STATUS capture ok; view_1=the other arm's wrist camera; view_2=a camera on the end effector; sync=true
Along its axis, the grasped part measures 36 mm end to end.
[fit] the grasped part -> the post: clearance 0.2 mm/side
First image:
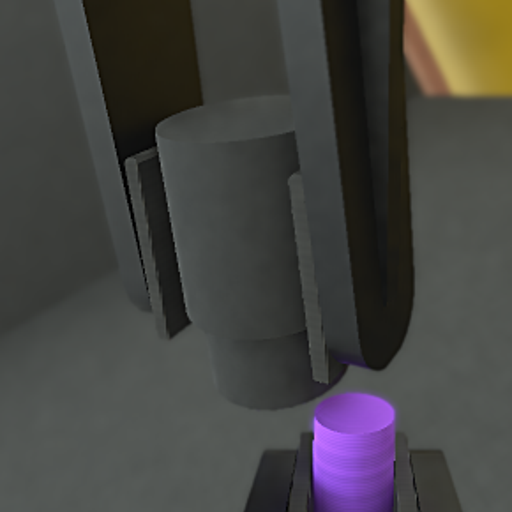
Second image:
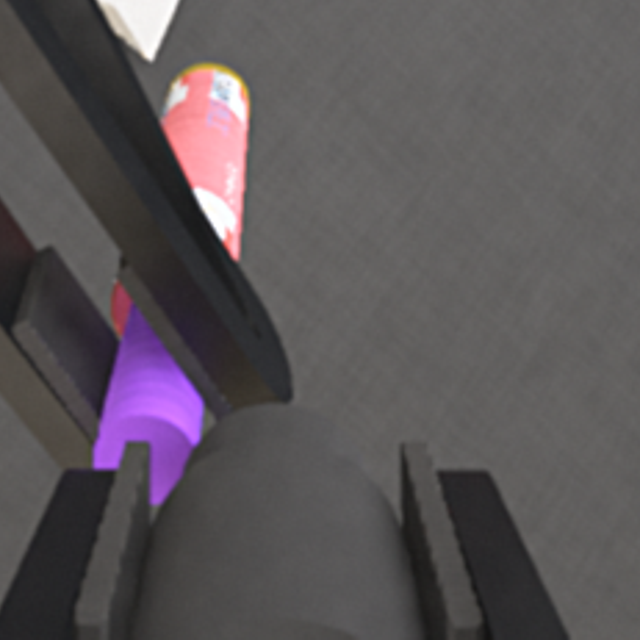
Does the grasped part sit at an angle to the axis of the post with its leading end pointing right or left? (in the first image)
right
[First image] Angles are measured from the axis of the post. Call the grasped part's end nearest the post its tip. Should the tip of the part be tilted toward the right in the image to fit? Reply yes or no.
no
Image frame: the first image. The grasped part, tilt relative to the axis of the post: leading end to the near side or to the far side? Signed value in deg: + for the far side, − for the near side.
10
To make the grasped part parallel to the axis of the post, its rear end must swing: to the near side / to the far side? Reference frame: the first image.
far side
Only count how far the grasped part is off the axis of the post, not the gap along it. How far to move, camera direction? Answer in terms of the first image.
9.1 mm toward the camera.
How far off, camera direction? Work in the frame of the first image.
9.1 mm too far from the camera.
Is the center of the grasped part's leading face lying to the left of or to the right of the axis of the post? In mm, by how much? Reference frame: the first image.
9.6 mm left
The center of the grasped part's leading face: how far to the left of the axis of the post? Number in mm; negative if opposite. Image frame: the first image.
9.6
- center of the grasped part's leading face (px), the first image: (282, 365)
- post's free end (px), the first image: (354, 412)
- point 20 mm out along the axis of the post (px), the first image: (356, 257)
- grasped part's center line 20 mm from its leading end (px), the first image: (264, 233)
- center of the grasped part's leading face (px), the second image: (275, 499)
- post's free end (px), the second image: (145, 460)
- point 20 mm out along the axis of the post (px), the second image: (115, 629)
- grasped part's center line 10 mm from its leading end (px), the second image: (276, 558)
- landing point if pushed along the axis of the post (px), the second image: (275, 483)
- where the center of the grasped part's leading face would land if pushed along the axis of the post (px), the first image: (282, 380)
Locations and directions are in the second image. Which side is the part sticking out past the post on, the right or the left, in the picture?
right
